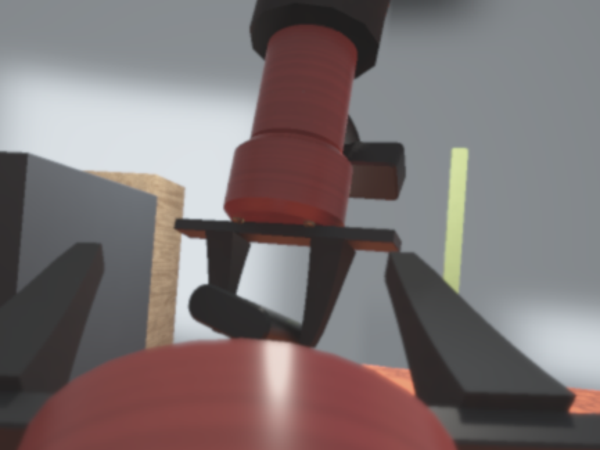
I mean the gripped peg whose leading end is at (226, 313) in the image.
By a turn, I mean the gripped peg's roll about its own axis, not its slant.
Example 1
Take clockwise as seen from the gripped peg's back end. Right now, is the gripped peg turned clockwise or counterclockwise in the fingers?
Counterclockwise

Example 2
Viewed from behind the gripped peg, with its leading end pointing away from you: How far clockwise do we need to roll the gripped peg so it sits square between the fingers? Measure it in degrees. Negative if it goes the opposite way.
+16

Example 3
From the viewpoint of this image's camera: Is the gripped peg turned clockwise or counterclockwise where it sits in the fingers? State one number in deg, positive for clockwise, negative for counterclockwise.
+16

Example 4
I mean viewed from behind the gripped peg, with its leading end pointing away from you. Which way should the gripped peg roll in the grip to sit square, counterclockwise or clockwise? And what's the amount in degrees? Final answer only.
Clockwise, 16°
